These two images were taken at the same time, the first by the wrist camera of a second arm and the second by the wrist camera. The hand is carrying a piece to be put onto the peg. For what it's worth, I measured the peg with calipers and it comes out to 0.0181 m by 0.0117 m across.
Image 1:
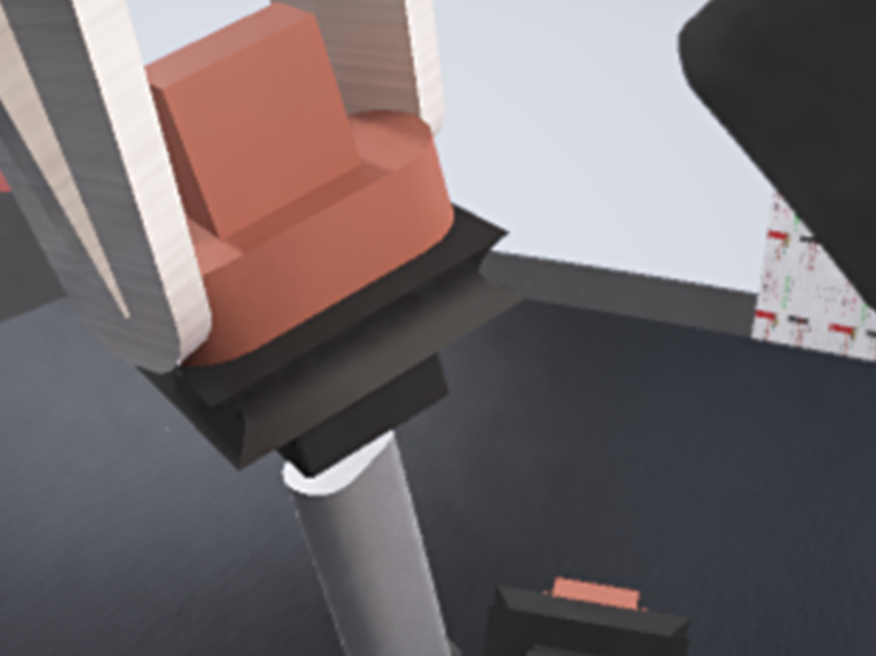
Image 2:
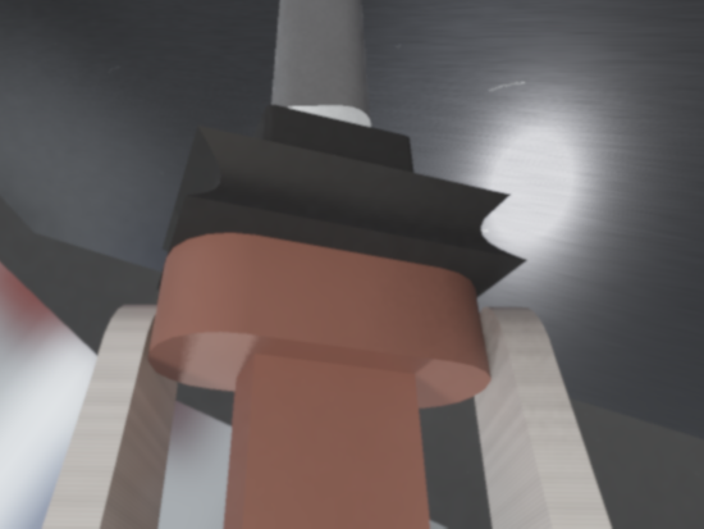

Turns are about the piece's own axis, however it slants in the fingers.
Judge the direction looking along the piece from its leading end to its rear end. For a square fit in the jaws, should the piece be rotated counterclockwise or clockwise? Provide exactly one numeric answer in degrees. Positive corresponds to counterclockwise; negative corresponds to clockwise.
-20
